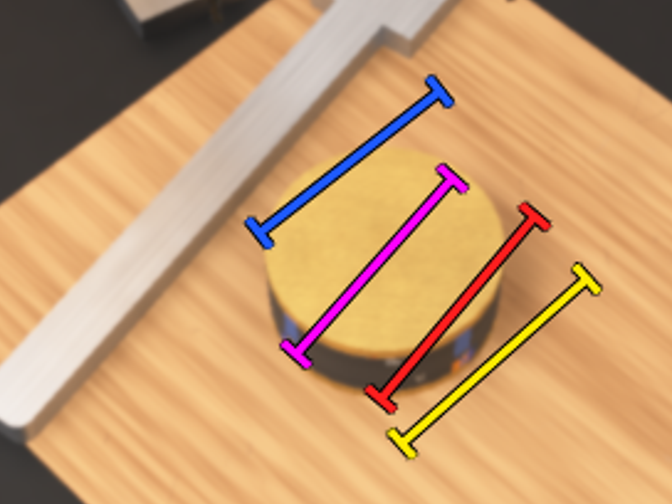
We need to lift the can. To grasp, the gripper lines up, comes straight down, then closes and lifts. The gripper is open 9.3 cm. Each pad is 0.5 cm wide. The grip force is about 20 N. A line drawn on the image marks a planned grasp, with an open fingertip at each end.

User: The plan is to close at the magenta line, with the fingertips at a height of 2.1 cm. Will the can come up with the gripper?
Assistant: Yes.
